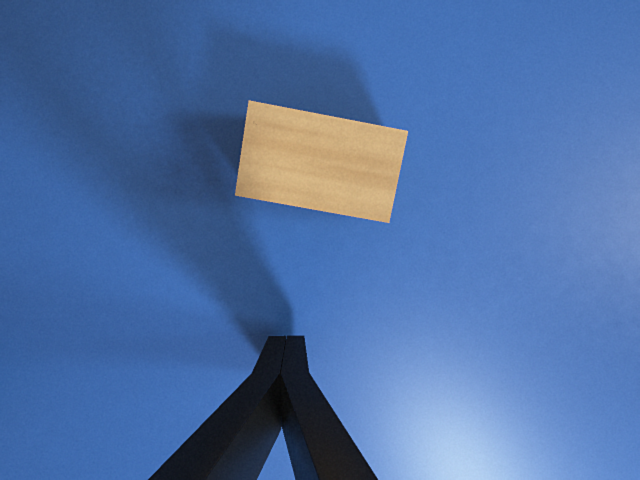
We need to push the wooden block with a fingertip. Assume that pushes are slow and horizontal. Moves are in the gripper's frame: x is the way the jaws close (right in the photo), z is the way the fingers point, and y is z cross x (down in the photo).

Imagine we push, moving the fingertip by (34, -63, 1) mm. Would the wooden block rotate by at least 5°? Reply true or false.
true
